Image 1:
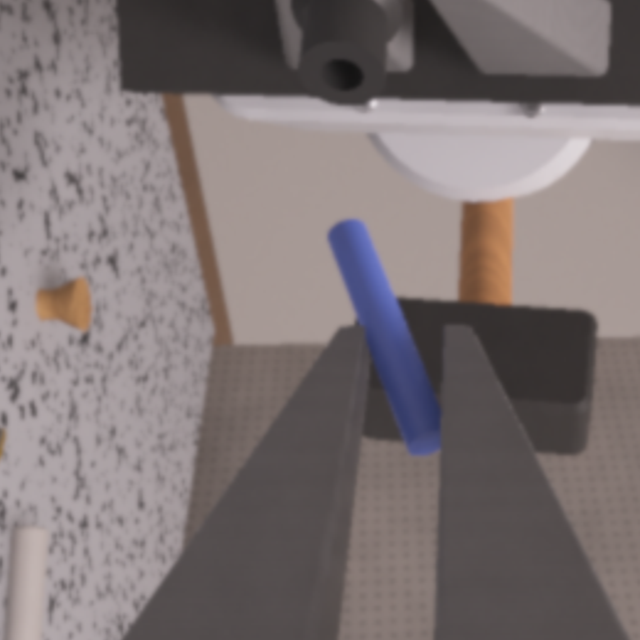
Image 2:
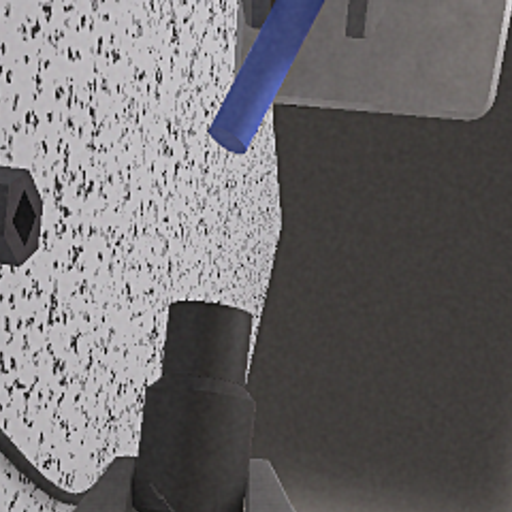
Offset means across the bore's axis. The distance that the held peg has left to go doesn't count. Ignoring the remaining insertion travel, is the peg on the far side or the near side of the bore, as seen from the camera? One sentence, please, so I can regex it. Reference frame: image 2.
It is on the near side.

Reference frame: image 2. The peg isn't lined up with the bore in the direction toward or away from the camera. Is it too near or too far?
Too near

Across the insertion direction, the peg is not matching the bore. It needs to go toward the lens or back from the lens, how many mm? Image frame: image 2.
Back from the lens, 6.6 mm.

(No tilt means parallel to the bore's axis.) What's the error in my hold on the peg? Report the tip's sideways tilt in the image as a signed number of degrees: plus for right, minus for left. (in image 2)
-21°
